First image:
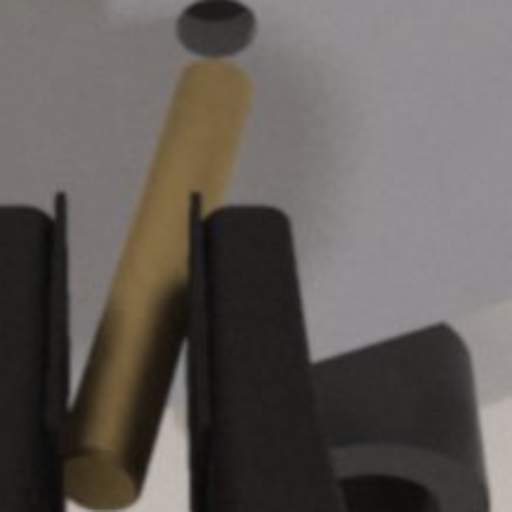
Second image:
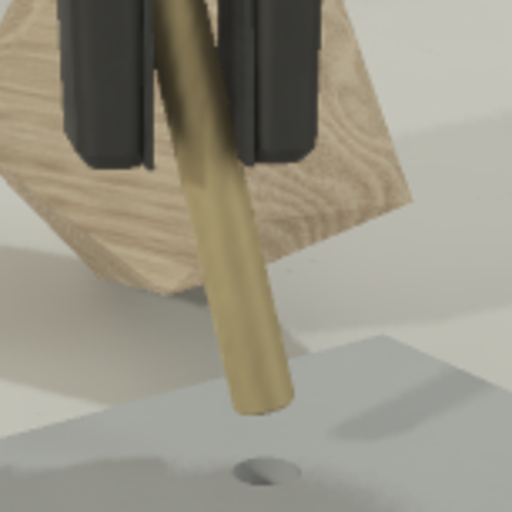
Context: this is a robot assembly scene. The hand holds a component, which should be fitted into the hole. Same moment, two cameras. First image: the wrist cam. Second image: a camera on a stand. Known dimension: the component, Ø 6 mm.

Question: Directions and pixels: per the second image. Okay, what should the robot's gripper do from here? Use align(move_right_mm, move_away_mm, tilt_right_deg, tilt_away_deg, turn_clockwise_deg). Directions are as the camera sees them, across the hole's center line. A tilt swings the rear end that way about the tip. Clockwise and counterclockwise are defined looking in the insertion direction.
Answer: align(0.2, 0.0, 13, -5, 0)
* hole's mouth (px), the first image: [216, 28]
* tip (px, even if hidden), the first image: [216, 86]
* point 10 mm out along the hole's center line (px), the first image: [220, 117]
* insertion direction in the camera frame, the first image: [0.00, -0.76, 0.65]
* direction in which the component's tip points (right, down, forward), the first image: [0.21, -0.65, 0.73]
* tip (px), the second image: [265, 406]
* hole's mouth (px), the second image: [266, 471]
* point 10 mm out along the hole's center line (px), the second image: [268, 374]
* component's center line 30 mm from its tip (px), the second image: [196, 103]
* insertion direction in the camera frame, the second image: [-0.03, 0.96, 0.28]
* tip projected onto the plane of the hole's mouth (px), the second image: [264, 471]
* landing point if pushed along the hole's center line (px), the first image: [213, 27]
